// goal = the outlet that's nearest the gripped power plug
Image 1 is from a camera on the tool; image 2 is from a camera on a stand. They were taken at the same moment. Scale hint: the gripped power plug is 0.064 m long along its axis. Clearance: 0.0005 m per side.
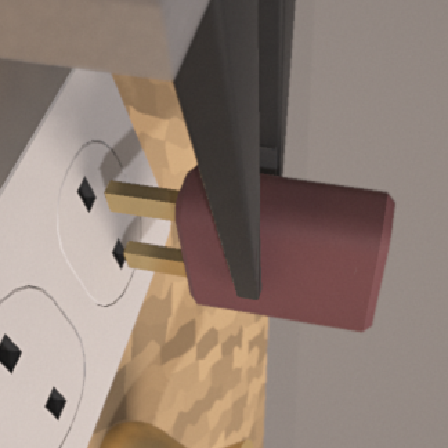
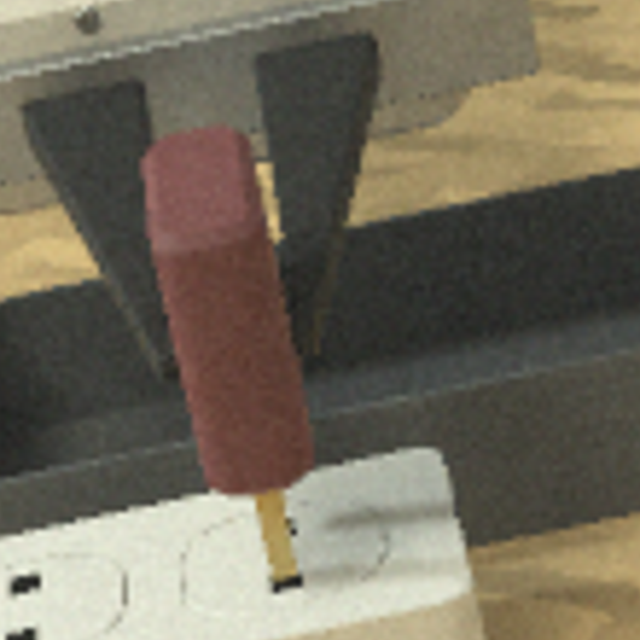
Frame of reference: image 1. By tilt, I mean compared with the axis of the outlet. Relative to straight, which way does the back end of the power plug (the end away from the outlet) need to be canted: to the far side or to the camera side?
Camera side

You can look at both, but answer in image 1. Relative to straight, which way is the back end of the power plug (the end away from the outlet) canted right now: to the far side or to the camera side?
Far side

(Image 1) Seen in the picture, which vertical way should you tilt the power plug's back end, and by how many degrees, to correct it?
Up, 5°

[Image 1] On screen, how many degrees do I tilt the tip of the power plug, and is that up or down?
5°, down
